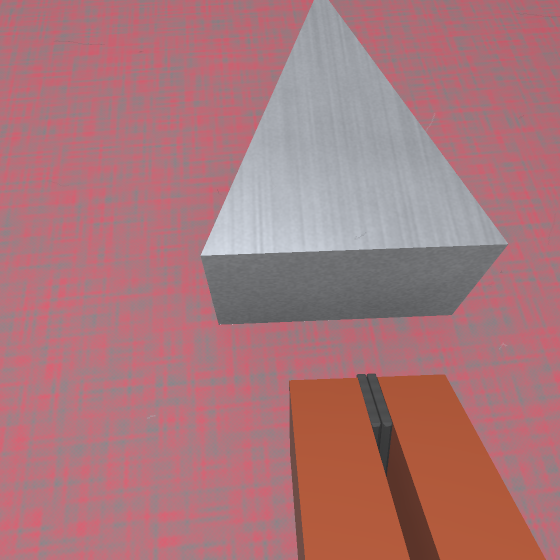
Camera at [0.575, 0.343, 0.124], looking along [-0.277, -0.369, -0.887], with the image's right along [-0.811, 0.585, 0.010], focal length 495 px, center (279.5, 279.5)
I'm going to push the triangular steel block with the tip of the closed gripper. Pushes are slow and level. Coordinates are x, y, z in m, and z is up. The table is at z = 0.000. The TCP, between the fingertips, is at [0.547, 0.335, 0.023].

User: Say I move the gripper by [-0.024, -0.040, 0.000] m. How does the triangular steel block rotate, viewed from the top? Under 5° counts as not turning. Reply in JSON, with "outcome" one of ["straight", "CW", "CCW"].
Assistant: {"outcome": "straight"}

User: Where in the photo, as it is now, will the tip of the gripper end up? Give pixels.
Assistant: [332, 220]
